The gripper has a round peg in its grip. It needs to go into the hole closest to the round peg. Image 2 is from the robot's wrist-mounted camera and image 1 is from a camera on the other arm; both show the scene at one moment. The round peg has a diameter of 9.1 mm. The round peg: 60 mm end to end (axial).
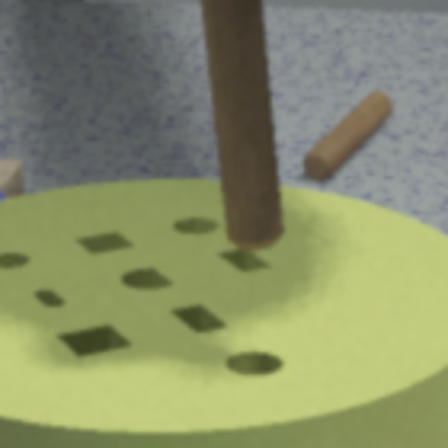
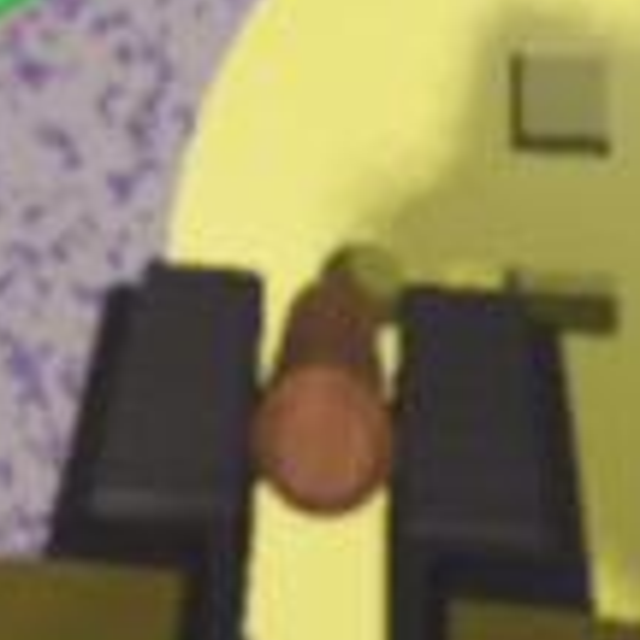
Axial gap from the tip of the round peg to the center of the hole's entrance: 20 mm
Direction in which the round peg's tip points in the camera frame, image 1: [0.12, 0.87, 0.48]
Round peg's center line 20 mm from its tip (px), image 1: [243, 114]
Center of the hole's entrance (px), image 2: [360, 289]
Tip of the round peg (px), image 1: [256, 245]
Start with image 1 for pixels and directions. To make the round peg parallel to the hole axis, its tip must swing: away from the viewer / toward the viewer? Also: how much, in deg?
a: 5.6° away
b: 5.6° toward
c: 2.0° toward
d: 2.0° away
a
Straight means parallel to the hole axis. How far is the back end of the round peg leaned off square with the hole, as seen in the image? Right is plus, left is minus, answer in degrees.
-6.5°
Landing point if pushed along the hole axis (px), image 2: [359, 290]
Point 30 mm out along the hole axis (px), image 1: [256, 184]
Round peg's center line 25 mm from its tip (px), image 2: [328, 364]
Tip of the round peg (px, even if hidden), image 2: [331, 324]
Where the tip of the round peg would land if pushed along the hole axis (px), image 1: [255, 363]
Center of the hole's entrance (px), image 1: [254, 363]
